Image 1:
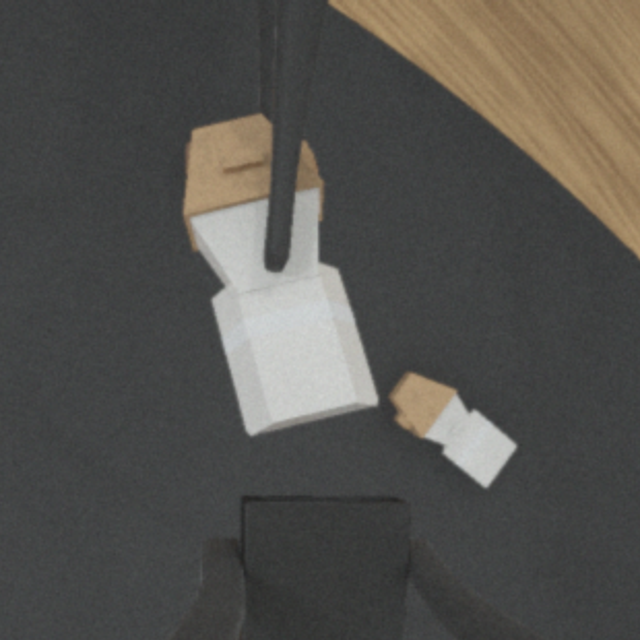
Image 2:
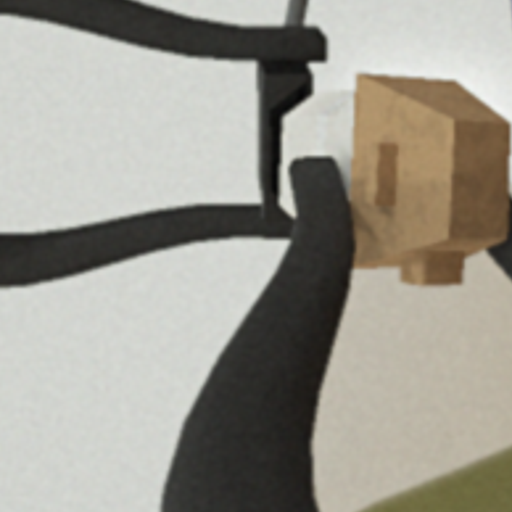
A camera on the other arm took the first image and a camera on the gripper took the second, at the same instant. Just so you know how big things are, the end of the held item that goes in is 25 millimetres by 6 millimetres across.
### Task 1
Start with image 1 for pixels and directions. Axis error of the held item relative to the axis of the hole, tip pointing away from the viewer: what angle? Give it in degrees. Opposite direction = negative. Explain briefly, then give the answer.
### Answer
If it were straight, the held item would be seen about 89° from end-on
It's seen about 103° from end-on
Its rear end leans 103 - 89 = 14° away from the viewer, so its tip points toward the viewer
=> -14

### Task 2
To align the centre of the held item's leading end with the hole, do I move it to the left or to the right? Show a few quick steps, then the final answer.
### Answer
Tip at x=314, y=416, hole at x=325, y=498
Gap along the axis ≈ 14.9 mm
Pushed straight in, it lands at x=313, y=498
Its miss has a component of 11.9 px to the left
Scale that way ≈ 5.5 px/mm
Offset = 11.9 / 5.5 = 2.2 mm
=> Right

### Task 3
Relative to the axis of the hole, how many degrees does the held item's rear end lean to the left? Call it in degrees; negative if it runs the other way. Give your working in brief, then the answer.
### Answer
Tip at x=314, y=416
50 mm back along its center line: x=245, y=183
If it were straight, that would be at x=312, y=148
The difference has a component of 71.4 px to the left
At about 5.26 px/mm, that's 71.4 / 5.26 = 13.6 mm
Its rear end leans asin(13.6 / 50) = 16° that way, so its tip points to the right
=> 16

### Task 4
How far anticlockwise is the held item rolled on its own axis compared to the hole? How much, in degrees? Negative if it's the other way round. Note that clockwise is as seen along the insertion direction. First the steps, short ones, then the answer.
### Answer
Across its tip, its midline runs from x=253, y=431 to x=374, y=402
Matched to the hole, that would run from x=253, y=429 to x=373, y=403
So it's rolled about 6° clockwise
=> -6
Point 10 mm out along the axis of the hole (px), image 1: x=326, y=443
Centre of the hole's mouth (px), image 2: x=288, y=150
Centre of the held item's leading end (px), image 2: x=297, y=161
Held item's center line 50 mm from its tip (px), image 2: x=430, y=175
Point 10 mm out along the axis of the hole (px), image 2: x=292, y=165
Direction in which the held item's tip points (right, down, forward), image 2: [-0.28, -0.05, 0.96]
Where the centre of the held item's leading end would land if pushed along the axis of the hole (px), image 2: x=290, y=140

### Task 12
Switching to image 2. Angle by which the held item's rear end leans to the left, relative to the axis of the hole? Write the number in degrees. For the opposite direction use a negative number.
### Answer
-19

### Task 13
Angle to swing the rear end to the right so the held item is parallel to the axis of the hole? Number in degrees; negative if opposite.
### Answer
-19
